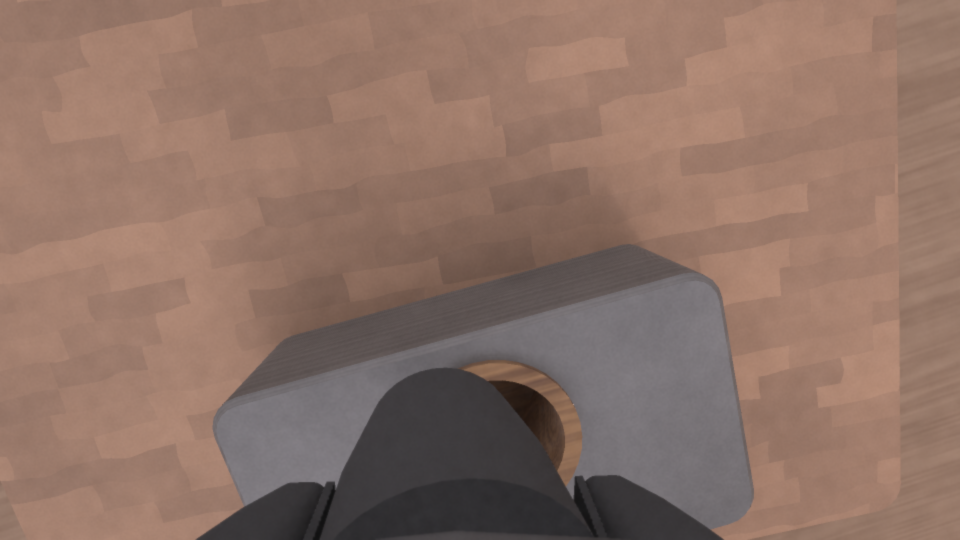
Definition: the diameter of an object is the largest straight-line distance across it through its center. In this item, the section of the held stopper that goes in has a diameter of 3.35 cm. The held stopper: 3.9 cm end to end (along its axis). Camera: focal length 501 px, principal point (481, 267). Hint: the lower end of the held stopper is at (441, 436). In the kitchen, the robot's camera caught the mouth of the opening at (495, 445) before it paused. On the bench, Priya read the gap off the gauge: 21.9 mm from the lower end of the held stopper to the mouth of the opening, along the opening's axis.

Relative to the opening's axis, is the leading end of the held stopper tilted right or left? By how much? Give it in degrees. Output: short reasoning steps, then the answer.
Leading end at (441, 436)
20 mm back along its center line: (448, 506)
If it were straight, that would be at (440, 507)
The difference has a component of 8.6 px right
At about 6.72 px/mm, that's 8.6 / 6.72 = 1.3 mm
Its rear end leans asin(1.3 / 20) = 4° that way, so its leading end points left
=> Left, 4°

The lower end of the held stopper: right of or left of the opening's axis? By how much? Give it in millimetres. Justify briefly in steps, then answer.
Leading end at (441, 436), opening at (495, 445)
Gap along the axis ≈ 21.9 mm
Pushed straight in, it lands at (442, 385)
Its miss has a component of 47.4 px left
Scale that way ≈ 4.26 px/mm
Offset = 47.4 / 4.26 = 11.1 mm
=> Left, 11.1 mm

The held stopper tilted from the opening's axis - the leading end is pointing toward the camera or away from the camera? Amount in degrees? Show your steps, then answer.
Leading end at (441, 436)
20 mm back along its center line: (448, 506)
If it were straight, that would be at (440, 507)
The difference has a component of 0.6 px away from the camera
At about 5.88 px/mm, that's 0.6 / 5.88 = 0.1 mm
Its rear end leans asin(0.1 / 20) = 0° that way
=> 0°

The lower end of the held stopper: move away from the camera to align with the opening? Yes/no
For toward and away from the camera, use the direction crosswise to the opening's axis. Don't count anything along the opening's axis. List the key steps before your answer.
Leading end at (441, 436), opening at (495, 445)
Gap along the axis ≈ 21.9 mm
Pushed straight in, it lands at (442, 385)
Its miss has a component of 65.4 px toward the camera
Scale that way ≈ 3.89 px/mm
Offset = 65.4 / 3.89 = 16.8 mm
=> Yes
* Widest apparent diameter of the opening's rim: 141 px
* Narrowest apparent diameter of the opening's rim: 126 px
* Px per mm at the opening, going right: 4.2
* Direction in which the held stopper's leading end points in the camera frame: [-0.13, -0.20, 0.97]
